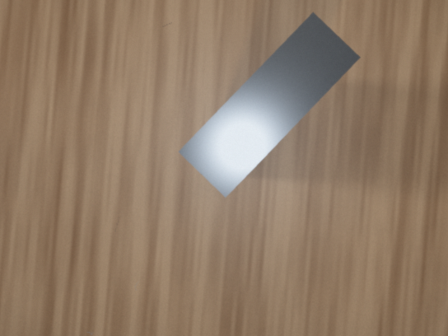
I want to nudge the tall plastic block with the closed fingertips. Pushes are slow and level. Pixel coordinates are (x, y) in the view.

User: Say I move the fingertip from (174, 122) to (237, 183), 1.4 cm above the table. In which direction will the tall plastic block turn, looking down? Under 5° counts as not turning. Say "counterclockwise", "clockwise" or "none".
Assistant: counterclockwise
